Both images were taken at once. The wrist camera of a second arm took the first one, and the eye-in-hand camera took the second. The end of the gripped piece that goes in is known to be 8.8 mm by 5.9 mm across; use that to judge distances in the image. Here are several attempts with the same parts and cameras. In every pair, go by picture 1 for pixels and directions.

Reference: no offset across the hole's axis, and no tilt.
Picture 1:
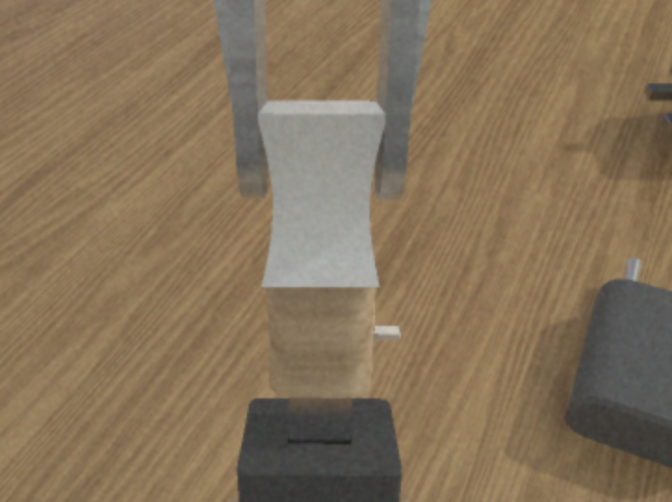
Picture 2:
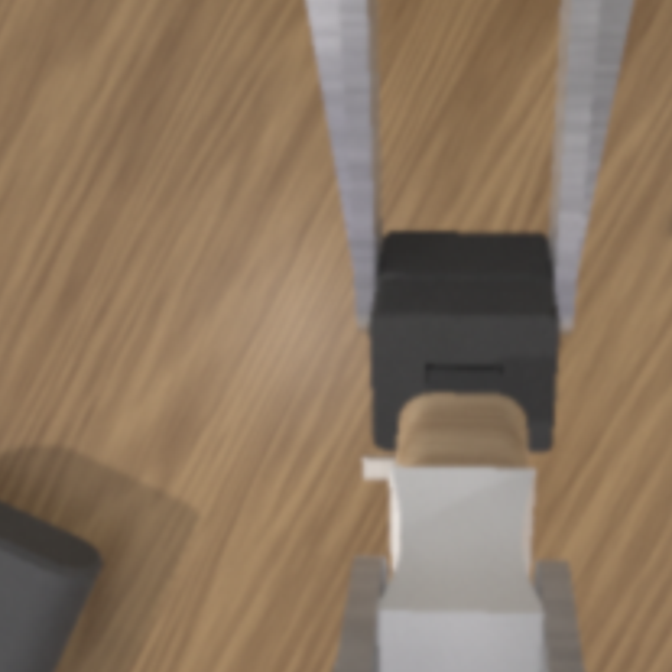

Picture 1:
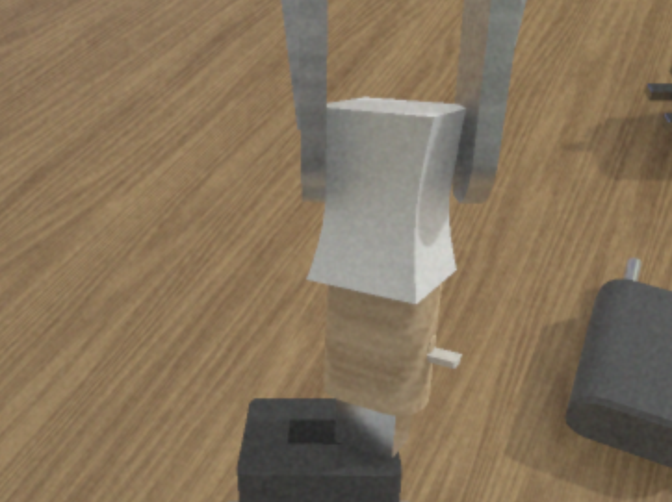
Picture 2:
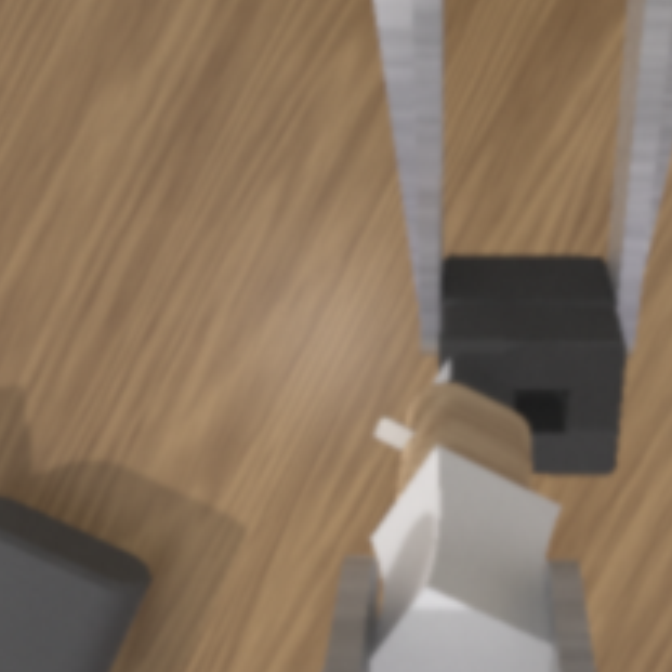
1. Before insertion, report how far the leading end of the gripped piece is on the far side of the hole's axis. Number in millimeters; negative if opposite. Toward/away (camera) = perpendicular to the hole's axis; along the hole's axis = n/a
-3.3
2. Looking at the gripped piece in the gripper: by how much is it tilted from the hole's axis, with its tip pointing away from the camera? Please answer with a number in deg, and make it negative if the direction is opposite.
0
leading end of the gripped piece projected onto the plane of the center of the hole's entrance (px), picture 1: (371, 446)
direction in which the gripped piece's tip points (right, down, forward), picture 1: [-0.02, 0.90, 0.43]
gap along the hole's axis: 0.9 mm

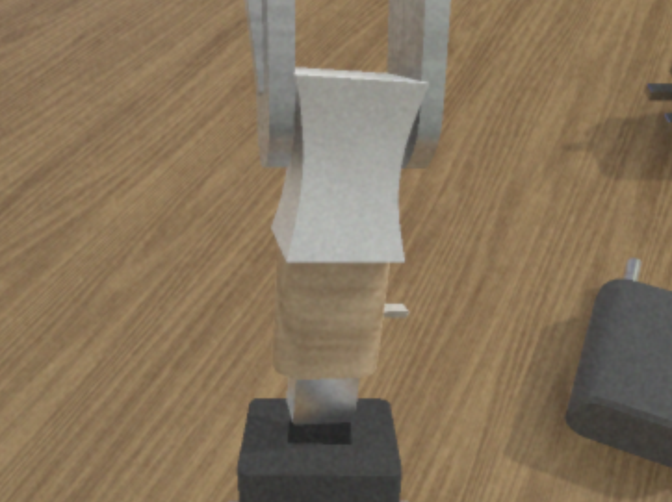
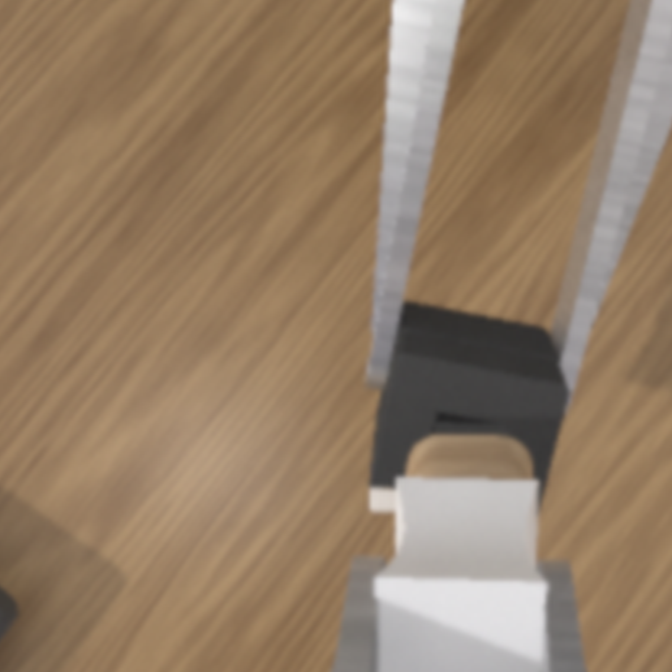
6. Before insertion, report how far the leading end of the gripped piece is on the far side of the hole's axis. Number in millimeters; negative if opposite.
-1.3
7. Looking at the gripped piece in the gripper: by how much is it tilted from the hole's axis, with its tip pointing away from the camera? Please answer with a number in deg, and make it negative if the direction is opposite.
0
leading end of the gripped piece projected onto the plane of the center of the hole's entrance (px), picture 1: (319, 436)
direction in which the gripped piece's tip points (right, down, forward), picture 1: [-0.07, 0.90, 0.43]
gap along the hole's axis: 4.1 mm
